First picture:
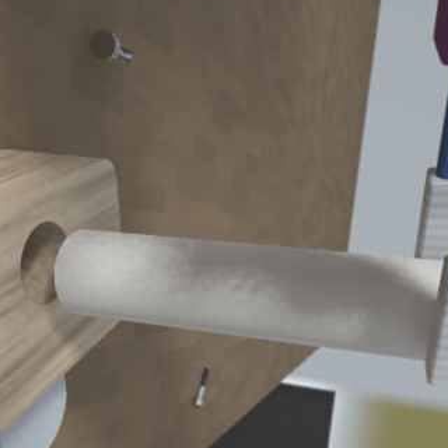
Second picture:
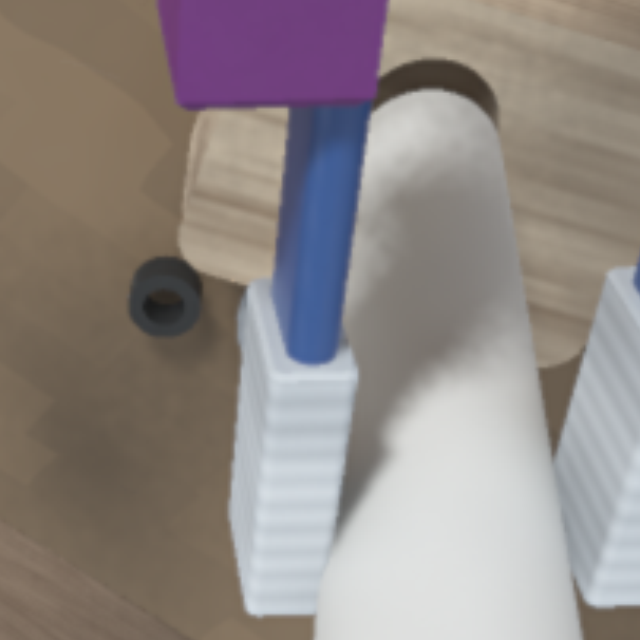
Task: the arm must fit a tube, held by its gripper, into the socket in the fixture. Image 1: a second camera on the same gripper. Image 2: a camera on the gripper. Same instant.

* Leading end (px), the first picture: (82, 271)
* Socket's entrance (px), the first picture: (46, 263)
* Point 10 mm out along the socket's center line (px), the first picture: (78, 267)
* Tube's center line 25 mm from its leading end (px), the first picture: (160, 280)
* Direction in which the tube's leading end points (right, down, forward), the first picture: [-0.95, -0.11, 0.29]
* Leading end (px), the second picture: (423, 163)
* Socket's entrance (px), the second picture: (424, 128)
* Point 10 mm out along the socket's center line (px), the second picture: (428, 155)
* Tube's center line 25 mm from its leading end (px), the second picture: (426, 226)
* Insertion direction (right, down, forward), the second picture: [0.14, -0.66, 0.74]
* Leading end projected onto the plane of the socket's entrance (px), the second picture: (419, 132)
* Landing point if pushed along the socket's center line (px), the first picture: (46, 266)
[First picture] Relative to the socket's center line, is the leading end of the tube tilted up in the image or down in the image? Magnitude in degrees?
1° down
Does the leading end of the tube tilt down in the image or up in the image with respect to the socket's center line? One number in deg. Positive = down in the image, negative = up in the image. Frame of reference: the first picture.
1
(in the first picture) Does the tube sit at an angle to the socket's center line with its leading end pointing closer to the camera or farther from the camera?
Farther
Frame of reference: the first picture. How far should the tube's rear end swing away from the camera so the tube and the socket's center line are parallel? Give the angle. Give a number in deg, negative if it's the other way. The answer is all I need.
6
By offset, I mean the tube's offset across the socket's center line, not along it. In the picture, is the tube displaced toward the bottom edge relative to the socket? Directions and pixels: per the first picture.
Yes
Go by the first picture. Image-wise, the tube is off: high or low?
Low
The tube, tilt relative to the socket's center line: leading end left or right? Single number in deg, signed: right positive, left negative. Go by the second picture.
2
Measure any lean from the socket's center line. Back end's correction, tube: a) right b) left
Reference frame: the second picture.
a
